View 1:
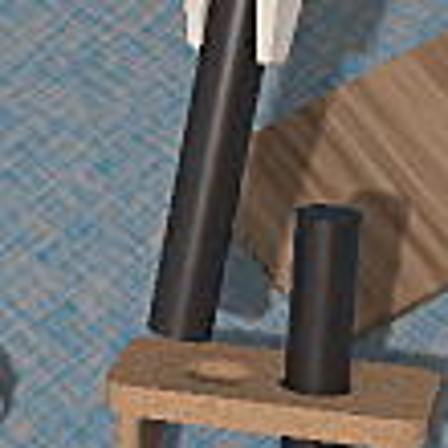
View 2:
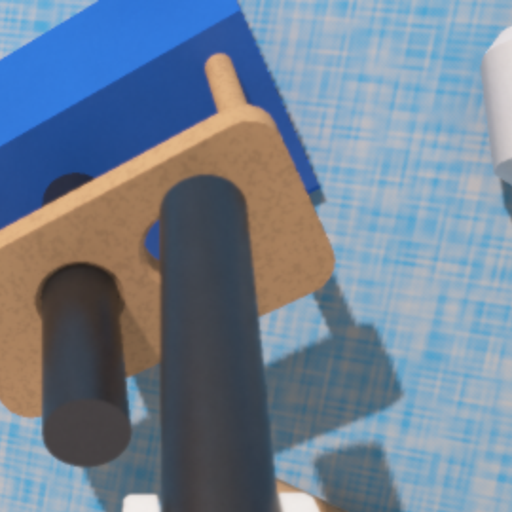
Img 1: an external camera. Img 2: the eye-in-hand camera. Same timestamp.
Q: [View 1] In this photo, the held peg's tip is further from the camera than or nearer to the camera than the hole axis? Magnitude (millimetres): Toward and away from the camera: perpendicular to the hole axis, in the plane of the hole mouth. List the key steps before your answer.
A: View 1: leading end at (179, 332), hole at (218, 371)
View 2: leading end at (203, 212), hole at (185, 248)
Let g be the gap along the axis, d the offset away from view 1's camera, and s the offset to the right in view 1
s ≈ -8.4 mm
In view 1 it looks 7.3 mm out along the axis: 0.95 g + 0.31 d = 7.3
In view 2 it looks -4.7 mm out along the axis: 0.52 g + 0.78 d + 0.36 s = -4.7
Solving: g = 10.7 mm, d = -9.3 mm
Final answer: 9.3 mm nearer

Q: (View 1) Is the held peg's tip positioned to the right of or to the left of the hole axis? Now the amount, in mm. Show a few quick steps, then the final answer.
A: Leading end at (179, 332), hole at (218, 371)
Gap along the axis ≈ 10.7 mm
Pushed straight in, it lands at (176, 383)
Its miss has a component of 41.5 px to the left
Scale that way ≈ 4.94 px/mm
Offset = 41.5 / 4.94 = 8.4 mm
Final answer: 8.4 mm left

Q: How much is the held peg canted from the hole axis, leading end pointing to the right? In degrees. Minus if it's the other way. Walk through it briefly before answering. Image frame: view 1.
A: Leading end at (179, 332)
50 mm back along its center line: (225, 91)
If it were straight, that would be at (193, 89)
The difference has a component of 32.0 px to the right
At about 5.07 px/mm, that's 32.0 / 5.07 = 6.3 mm
Its tail end leans asin(6.3 / 50) = 7° that way, so its leading end points to the left
Final answer: -7

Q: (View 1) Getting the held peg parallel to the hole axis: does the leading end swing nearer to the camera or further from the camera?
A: Further
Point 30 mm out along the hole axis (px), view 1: (227, 230)
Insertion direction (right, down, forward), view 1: [-0.05, 0.98, 0.18]
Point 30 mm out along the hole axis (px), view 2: (206, 353)
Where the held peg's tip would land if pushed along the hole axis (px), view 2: (195, 179)
